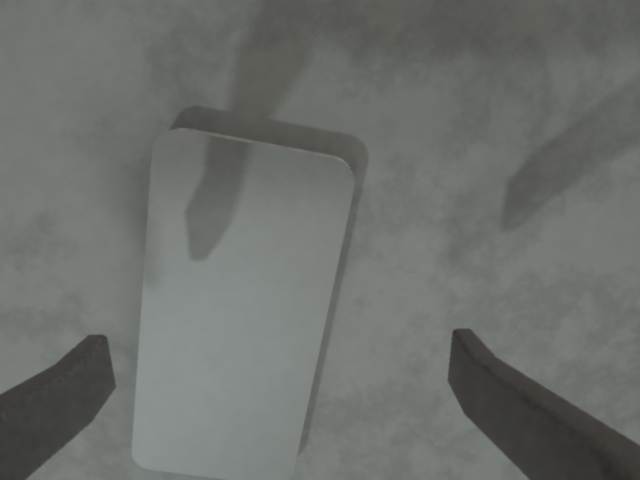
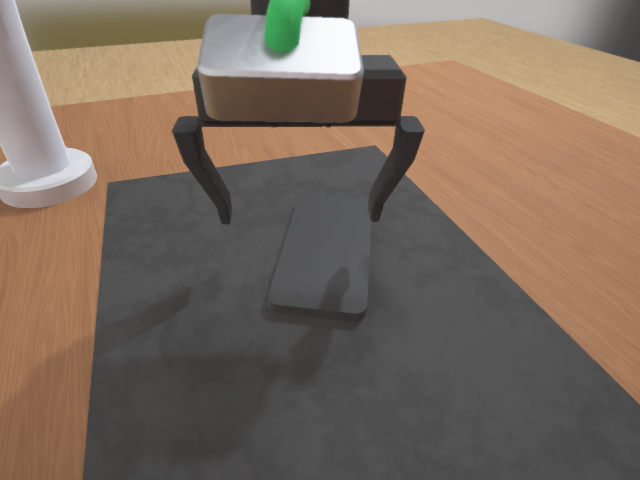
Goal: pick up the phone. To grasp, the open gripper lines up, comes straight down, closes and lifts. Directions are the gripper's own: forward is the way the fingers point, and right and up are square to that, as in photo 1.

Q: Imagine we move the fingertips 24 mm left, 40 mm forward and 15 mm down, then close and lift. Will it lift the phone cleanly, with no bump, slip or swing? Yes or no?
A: Yes

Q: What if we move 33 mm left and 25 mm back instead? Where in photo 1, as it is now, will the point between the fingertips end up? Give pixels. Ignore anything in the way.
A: (147, 417)

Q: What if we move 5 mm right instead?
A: (297, 359)
